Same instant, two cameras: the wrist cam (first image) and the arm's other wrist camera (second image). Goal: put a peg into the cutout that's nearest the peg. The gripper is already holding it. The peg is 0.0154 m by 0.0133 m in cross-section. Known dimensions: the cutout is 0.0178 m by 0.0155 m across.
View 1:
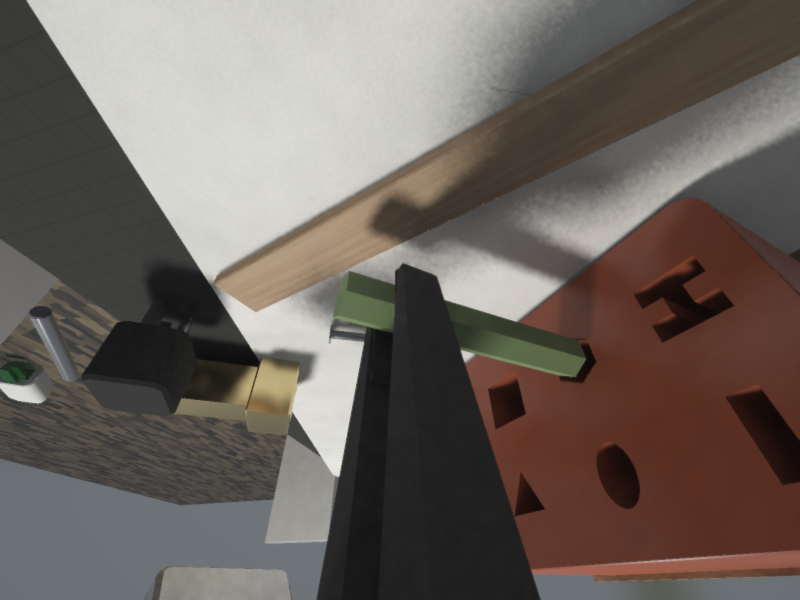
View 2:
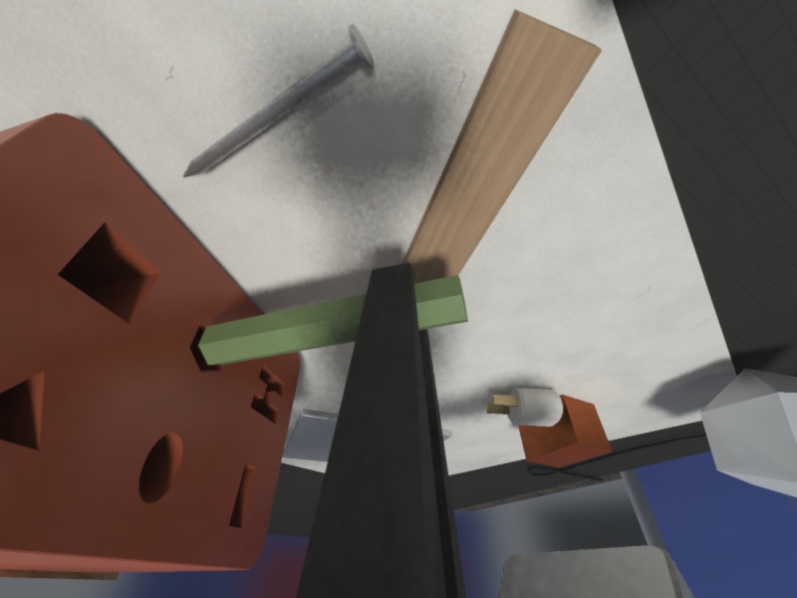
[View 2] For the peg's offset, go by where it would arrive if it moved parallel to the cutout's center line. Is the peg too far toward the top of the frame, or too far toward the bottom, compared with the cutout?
Too far toward the top

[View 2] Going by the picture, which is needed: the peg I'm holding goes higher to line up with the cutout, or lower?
lower

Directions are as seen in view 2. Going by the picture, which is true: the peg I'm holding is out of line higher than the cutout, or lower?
higher

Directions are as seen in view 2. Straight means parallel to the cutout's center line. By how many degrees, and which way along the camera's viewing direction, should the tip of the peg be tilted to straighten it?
2° toward the camera
